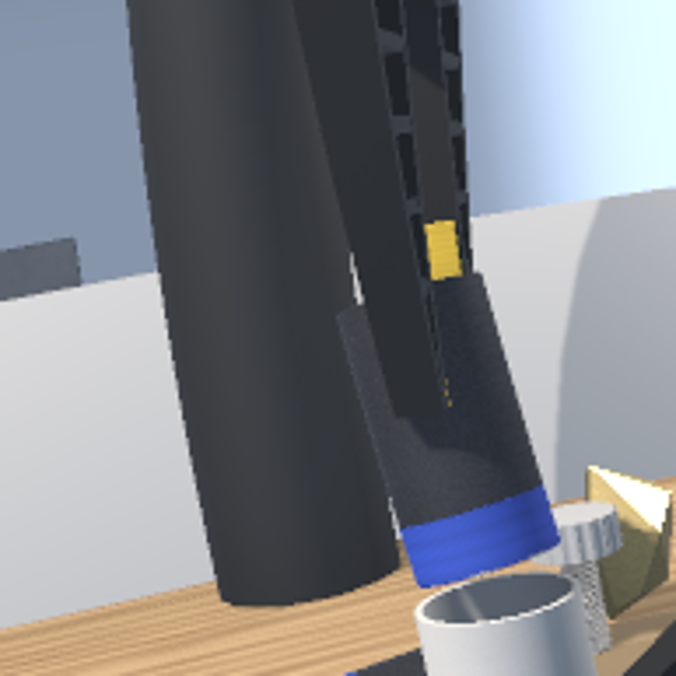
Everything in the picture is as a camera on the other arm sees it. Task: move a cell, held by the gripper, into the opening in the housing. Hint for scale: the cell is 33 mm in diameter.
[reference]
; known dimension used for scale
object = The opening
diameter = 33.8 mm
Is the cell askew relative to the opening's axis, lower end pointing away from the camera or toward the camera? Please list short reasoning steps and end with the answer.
If it were straight, the cell would be seen about 76° from end-on
It's seen about 84° from end-on
Its upper end leans 84 - 76 = 8° away from the camera, so its lower end points toward the camera
=> Toward
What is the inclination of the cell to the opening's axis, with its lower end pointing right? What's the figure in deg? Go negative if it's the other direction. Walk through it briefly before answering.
Lower end at [489, 564]
30 mm back along its center line: [448, 431]
If it were straight, that would be at [465, 429]
The difference has a component of 17.2 px left
At about 4.62 px/mm, that's 17.2 / 4.62 = 3.7 mm
Its upper end leans asin(3.7 / 30) = 7° that way, so its lower end points right
=> +7
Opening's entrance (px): [497, 597]
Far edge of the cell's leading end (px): [489, 556]
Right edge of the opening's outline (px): [572, 583]
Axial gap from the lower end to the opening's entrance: 7.4 mm
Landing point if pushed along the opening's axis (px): [496, 597]
